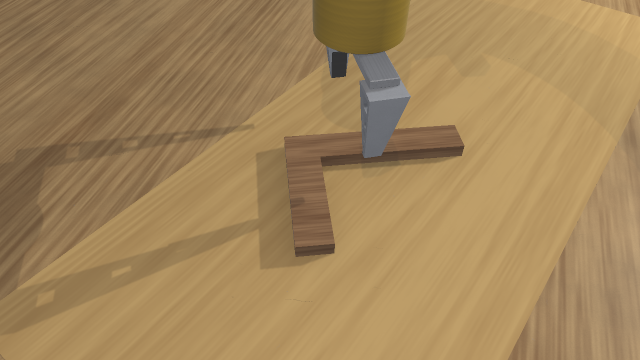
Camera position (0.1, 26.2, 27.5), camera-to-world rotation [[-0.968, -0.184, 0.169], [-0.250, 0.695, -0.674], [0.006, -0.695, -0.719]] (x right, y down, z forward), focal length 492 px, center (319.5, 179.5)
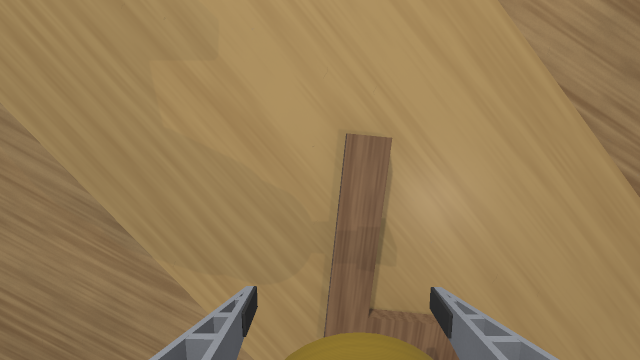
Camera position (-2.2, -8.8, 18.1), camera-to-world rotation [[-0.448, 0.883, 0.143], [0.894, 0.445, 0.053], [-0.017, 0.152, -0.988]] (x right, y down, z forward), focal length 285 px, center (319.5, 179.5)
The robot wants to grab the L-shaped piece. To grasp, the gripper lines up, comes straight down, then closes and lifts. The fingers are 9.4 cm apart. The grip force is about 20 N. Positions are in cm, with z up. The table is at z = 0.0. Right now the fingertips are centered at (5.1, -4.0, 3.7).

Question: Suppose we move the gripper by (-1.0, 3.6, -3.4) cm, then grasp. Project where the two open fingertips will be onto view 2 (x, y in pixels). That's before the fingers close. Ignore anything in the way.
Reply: (324, 278) and (465, 278)

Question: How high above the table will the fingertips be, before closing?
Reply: 0.2 cm

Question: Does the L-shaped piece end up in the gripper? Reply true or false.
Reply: true
